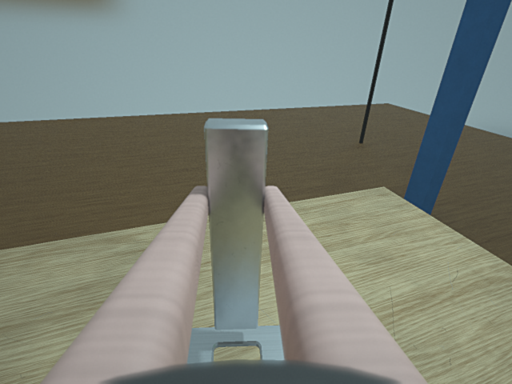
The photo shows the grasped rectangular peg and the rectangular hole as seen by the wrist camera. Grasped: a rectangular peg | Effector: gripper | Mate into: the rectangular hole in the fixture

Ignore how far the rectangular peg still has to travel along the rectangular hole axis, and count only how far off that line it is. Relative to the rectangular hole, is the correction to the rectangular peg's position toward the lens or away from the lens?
Toward the lens
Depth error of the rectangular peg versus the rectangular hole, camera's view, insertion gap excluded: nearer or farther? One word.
farther
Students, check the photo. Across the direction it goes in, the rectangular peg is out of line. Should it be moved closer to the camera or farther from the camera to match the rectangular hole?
Closer
